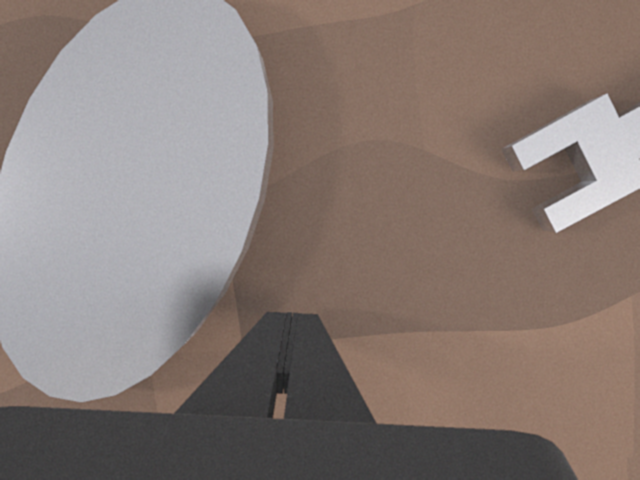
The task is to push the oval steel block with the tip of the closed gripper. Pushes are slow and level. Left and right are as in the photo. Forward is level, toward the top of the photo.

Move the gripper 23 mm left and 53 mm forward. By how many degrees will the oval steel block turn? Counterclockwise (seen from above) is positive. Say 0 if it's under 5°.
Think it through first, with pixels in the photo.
The push goes from (292, 321) to (222, 165).
In the photo, it goes mostly up.
The center of mass is at (134, 202).
The push's line passes right of the center of mass.
Pushing up, right of the center of mass, turns it counterclockwise.
Answer: 24
